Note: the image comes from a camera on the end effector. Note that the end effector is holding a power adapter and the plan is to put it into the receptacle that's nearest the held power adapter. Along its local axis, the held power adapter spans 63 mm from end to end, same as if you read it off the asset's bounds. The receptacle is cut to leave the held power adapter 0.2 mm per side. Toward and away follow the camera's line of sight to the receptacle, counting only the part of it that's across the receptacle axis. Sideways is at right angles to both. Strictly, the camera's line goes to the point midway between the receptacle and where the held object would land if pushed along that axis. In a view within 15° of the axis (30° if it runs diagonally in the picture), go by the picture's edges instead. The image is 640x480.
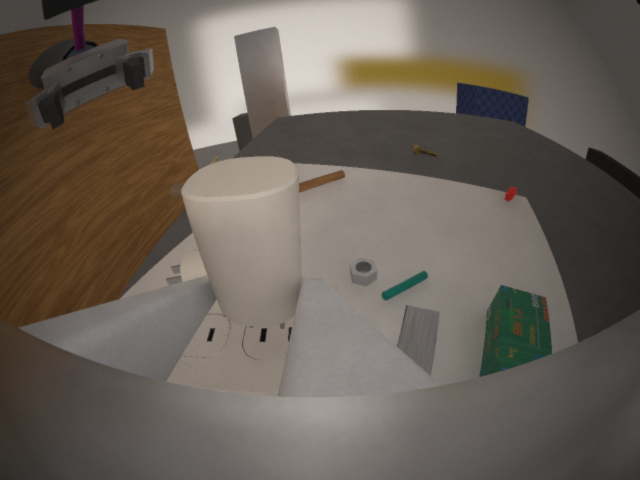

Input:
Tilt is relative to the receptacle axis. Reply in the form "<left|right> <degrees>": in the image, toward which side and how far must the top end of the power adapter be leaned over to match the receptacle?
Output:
left 6
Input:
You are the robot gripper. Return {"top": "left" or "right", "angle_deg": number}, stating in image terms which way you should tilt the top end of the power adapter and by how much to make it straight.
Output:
{"top": "left", "angle_deg": 6}
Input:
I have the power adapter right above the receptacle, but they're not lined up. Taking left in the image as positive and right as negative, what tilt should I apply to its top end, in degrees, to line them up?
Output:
6°
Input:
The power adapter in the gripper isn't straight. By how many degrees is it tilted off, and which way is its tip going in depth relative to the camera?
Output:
3°, tip away from the camera
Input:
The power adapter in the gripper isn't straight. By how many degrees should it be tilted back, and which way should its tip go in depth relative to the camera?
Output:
3°, tip toward the camera
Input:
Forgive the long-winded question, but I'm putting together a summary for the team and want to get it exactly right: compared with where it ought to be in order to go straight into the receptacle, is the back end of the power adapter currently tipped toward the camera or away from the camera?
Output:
Toward
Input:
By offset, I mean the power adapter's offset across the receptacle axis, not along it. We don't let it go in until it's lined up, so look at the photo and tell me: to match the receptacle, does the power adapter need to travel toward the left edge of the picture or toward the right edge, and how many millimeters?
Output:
Toward the right edge, 1.8 mm
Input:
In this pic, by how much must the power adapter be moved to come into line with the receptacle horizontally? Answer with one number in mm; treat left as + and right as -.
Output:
-1.8 mm
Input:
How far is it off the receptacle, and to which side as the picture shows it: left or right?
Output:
1.8 mm to the left
